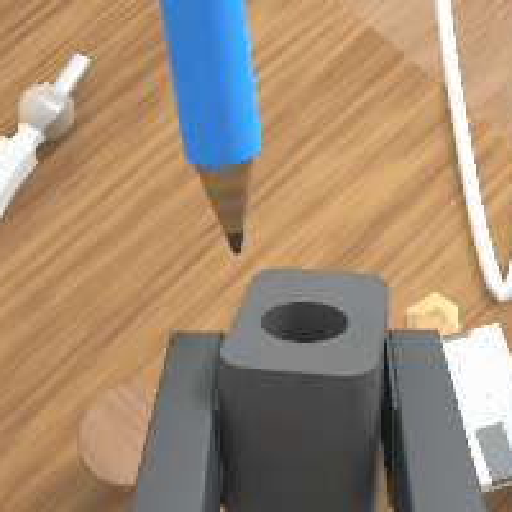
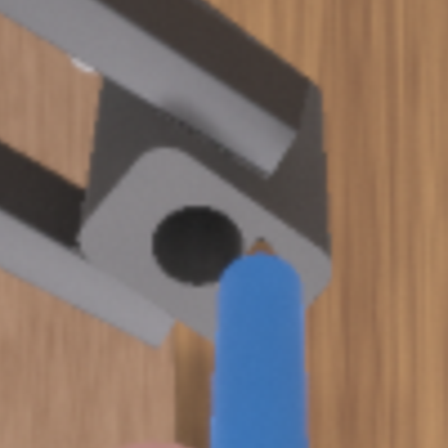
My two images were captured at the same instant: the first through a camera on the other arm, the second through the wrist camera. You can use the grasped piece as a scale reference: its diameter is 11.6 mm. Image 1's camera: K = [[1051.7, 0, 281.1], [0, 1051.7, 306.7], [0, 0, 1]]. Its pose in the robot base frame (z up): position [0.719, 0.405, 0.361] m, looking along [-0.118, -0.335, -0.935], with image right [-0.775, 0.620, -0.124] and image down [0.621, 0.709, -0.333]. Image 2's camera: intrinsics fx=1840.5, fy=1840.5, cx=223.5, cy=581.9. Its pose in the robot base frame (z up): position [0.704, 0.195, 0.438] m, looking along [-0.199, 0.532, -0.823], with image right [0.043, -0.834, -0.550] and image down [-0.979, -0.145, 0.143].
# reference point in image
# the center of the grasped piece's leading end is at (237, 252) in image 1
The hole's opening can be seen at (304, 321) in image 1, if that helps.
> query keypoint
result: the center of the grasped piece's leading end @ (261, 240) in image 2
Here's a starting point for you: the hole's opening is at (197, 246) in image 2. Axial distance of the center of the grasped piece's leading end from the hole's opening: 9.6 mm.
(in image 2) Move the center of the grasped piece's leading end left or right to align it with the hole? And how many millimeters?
9 mm left
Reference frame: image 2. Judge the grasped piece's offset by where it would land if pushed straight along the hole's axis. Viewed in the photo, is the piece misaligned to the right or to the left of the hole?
Right
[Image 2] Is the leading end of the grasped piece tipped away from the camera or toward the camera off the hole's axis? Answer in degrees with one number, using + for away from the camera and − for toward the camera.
7.0
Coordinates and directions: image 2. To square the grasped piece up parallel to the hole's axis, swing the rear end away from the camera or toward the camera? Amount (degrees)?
7.0° away
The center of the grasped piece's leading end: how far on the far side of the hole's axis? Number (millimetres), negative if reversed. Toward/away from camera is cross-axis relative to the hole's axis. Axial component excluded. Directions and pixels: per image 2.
-7
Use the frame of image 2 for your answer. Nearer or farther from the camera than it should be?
nearer
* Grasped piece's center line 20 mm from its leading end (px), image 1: (220, 132)
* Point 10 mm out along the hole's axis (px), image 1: (305, 263)
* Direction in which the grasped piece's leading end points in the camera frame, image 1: [0.10, 0.86, 0.50]
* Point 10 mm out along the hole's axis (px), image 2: (196, 282)
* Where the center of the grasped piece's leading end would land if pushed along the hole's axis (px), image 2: (261, 206)
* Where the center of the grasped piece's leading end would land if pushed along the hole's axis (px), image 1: (238, 307)
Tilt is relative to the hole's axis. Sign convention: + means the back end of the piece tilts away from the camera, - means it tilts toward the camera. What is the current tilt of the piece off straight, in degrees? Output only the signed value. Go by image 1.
-3.7
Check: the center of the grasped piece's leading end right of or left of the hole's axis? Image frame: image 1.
Left
